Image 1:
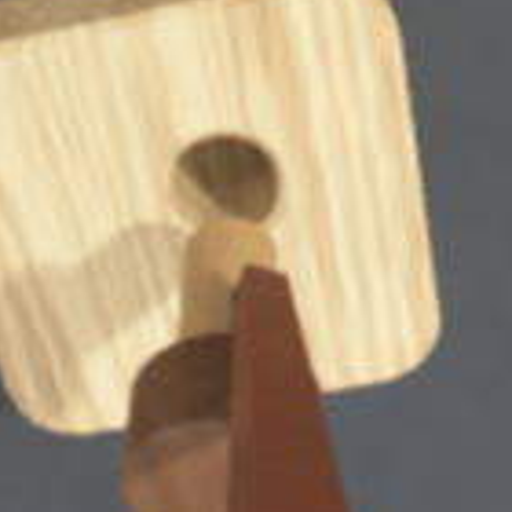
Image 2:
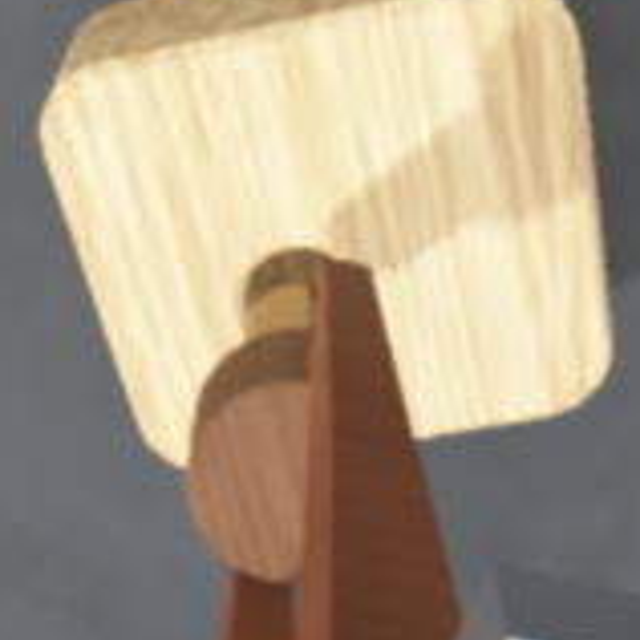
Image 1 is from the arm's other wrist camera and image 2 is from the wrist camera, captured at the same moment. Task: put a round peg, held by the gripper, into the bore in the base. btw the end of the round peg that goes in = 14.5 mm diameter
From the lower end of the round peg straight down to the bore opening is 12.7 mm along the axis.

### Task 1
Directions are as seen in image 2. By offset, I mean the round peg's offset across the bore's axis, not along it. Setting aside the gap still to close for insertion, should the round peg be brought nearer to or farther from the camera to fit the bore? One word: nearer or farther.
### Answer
farther

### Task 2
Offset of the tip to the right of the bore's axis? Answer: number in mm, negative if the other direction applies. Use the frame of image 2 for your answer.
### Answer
-1.0

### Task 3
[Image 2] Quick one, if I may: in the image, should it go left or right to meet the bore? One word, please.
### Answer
right

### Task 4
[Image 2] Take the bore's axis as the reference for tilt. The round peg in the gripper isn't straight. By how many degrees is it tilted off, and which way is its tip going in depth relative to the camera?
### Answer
10.7°, tip away from the camera
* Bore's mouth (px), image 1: (223, 191)
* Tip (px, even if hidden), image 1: (230, 247)
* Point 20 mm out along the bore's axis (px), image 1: (223, 250)
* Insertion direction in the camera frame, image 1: [0.00, -0.52, 0.85]
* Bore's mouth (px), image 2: (300, 303)
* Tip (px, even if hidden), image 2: (293, 327)
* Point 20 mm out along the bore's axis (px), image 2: (300, 376)
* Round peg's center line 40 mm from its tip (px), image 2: (300, 453)
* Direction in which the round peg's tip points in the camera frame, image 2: [-0.02, -0.36, 0.93]
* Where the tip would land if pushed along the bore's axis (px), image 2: (293, 283)
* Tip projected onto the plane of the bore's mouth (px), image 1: (230, 210)

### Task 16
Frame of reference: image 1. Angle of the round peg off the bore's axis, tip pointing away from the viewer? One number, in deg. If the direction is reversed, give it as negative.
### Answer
-10.7
